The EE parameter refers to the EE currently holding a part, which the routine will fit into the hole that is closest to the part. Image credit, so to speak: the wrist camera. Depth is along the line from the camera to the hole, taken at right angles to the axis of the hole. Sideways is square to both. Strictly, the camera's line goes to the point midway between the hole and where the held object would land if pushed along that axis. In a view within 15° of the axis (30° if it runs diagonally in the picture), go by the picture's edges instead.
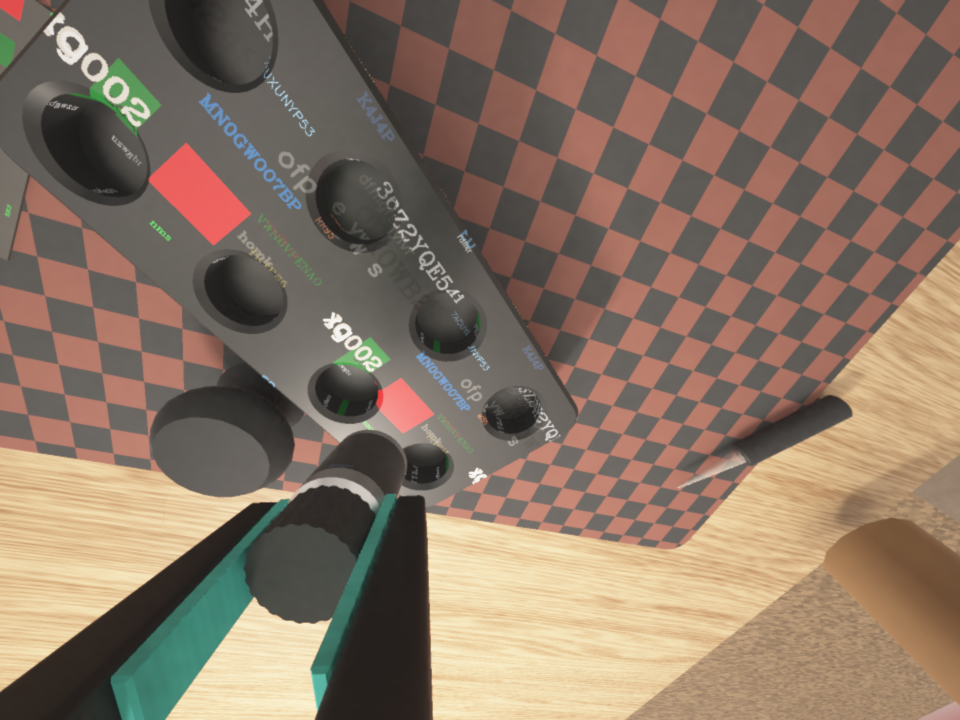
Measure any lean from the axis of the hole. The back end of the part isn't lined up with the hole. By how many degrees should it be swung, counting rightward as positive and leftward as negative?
+11°

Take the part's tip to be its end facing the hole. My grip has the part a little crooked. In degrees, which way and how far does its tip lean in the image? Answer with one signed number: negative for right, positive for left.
-11°

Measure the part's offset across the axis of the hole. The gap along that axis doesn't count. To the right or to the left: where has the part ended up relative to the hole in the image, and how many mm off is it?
To the right, 14.1 mm

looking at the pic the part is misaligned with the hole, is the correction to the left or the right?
to the left

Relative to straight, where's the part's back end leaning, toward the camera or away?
It's leaning toward the camera.

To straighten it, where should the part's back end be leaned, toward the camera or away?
It should be leaned away from the camera.
